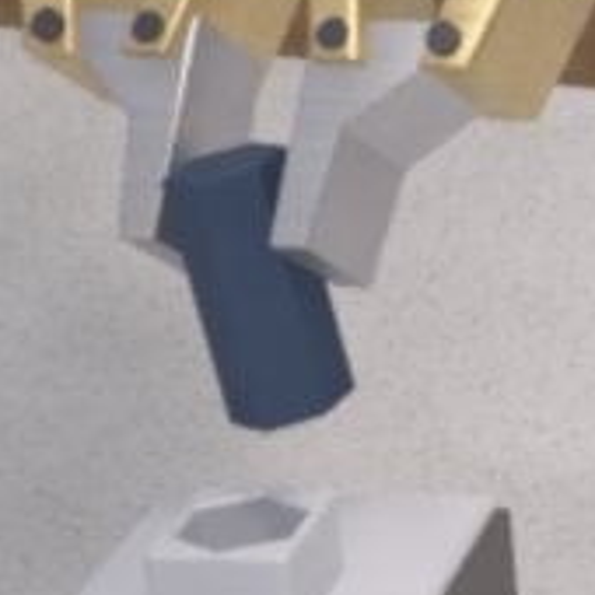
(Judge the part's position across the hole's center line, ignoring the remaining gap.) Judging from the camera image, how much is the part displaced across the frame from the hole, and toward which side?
8.0 mm toward the right
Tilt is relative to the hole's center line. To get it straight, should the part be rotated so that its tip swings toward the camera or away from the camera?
Away from the camera
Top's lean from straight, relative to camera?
4° away from the camera.
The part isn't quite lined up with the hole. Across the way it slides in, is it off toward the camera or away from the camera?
away
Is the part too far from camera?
Yes
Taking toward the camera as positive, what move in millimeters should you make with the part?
3.2 mm
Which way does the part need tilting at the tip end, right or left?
Left
